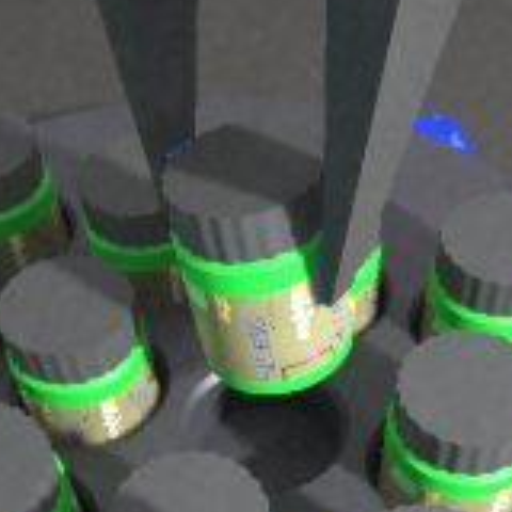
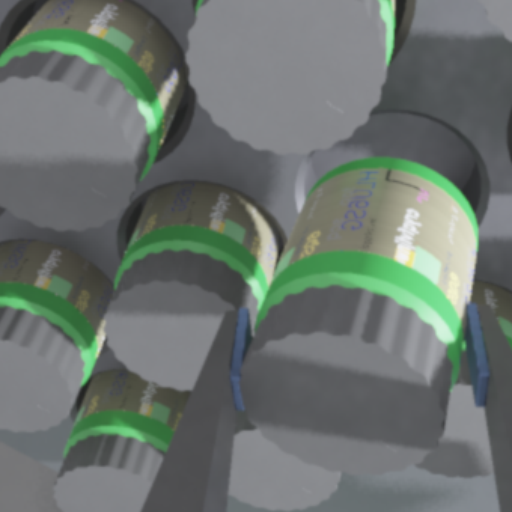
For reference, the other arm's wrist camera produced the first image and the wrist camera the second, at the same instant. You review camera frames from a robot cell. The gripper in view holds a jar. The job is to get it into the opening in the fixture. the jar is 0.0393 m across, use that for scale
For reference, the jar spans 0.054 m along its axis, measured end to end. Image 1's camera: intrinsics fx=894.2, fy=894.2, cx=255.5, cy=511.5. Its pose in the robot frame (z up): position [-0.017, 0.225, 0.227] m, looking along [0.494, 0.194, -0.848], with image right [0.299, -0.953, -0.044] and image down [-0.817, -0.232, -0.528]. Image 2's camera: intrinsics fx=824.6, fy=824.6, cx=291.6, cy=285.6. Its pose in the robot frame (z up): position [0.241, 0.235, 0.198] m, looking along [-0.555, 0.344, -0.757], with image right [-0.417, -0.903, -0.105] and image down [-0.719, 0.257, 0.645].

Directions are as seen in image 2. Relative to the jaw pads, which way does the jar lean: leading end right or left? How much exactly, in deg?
right, 12.0 degrees
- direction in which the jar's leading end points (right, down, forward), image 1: [0.17, 0.59, 0.79]

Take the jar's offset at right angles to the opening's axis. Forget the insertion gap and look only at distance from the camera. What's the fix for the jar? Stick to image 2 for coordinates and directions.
Move it away from the camera.

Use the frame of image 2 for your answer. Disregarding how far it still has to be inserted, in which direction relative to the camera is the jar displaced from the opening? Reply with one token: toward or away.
toward
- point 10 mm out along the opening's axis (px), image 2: (390, 219)
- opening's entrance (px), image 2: (391, 196)
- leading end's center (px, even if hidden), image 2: (388, 228)
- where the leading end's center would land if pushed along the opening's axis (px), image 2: (390, 168)

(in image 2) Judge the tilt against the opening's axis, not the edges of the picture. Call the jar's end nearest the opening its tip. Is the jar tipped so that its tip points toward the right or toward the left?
Its tip points toward the right.

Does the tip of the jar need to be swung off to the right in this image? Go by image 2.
No.
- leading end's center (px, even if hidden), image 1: (279, 345)
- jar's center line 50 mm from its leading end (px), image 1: (246, 180)
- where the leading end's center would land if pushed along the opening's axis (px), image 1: (280, 404)
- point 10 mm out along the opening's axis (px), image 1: (263, 400)
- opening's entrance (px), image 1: (264, 422)
